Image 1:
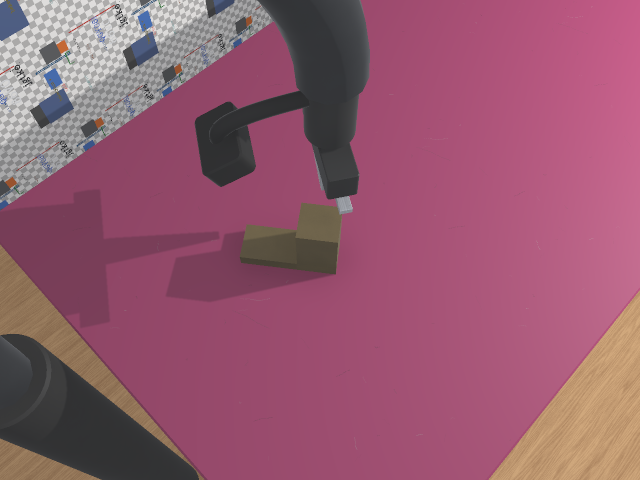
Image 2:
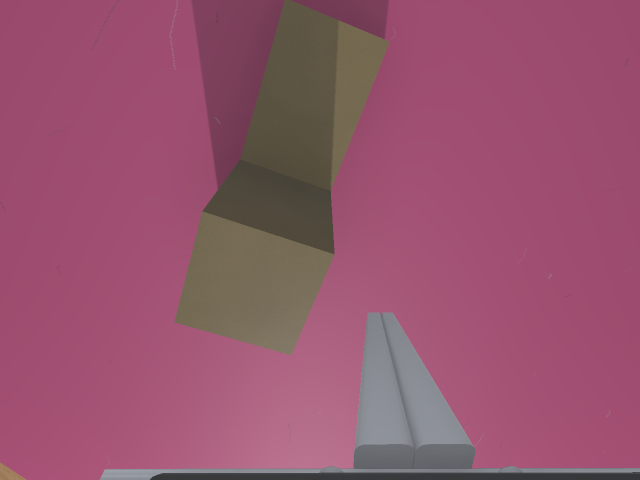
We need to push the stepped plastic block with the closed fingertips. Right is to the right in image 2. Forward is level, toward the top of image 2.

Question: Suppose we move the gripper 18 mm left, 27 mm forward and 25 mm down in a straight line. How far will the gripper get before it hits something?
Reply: About 25 mm
